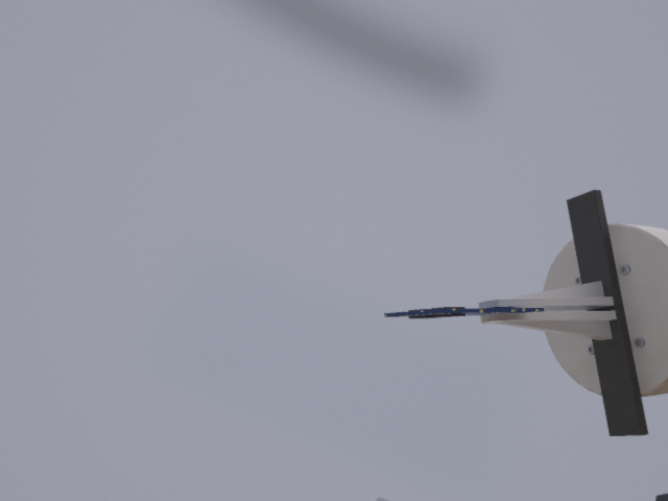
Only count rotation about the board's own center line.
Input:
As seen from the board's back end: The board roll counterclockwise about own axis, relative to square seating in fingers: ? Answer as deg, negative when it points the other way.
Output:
7
